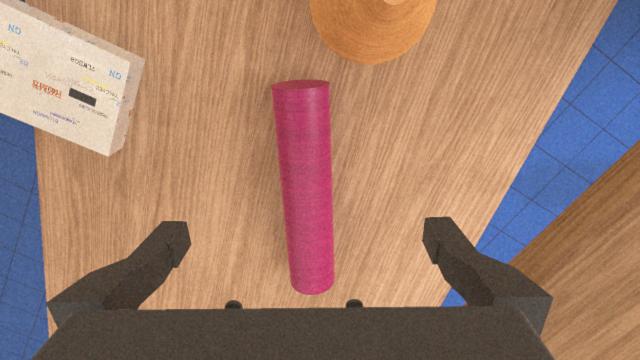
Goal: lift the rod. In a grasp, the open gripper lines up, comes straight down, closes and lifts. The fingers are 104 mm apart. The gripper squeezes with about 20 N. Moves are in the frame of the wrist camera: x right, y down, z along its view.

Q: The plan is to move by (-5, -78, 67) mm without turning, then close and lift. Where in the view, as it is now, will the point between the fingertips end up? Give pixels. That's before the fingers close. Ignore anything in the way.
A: (302, 93)

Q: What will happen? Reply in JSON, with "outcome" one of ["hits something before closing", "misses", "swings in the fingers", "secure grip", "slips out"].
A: {"outcome": "secure grip"}
